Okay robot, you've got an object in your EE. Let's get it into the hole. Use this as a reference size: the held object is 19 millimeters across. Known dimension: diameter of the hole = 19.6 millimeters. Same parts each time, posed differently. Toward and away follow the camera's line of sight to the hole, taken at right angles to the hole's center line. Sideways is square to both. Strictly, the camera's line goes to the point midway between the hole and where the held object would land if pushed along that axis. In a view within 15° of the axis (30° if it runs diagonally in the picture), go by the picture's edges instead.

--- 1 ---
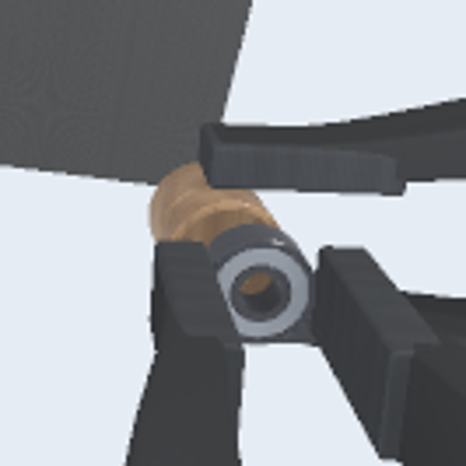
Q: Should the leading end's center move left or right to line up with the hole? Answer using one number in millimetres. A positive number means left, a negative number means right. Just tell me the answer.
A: +2.5

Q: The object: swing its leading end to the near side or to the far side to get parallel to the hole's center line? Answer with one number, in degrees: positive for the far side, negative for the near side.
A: -3

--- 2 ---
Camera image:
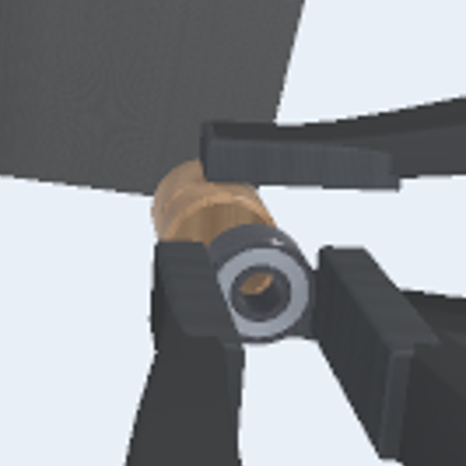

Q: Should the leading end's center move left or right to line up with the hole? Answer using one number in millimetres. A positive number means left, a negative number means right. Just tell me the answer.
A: +3.1

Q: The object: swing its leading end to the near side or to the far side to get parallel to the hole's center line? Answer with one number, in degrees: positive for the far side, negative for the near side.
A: 0

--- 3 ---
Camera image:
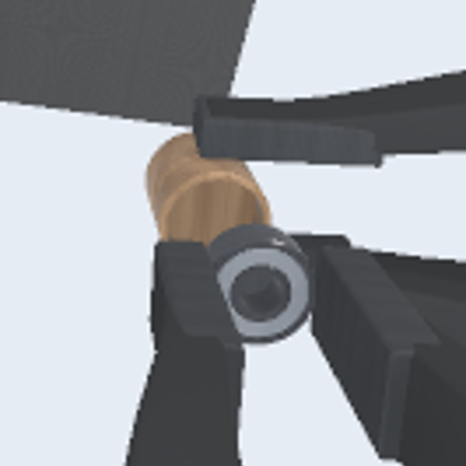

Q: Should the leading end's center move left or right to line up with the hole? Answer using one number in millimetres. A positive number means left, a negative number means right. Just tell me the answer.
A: +2.5

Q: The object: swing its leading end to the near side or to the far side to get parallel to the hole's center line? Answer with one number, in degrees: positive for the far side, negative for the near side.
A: -6

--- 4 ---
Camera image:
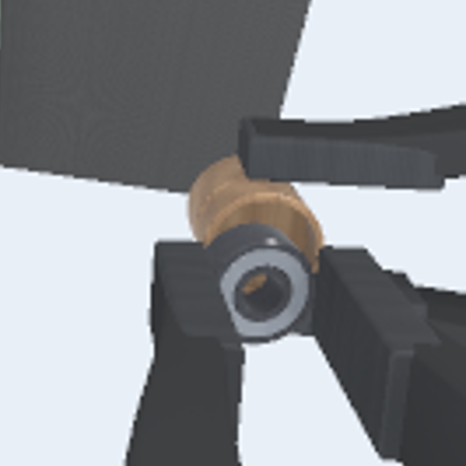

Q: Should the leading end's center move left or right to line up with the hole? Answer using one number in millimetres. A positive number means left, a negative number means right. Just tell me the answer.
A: -4.4

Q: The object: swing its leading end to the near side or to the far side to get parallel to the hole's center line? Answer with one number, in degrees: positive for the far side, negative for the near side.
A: +5
